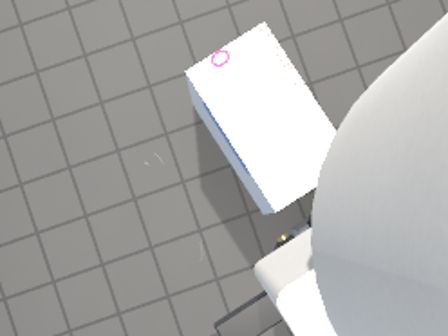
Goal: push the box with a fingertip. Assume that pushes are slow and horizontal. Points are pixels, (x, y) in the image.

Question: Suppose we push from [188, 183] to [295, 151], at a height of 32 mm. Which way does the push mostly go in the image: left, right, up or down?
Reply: right

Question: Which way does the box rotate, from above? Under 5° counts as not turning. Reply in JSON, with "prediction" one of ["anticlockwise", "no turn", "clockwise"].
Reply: {"prediction": "anticlockwise"}
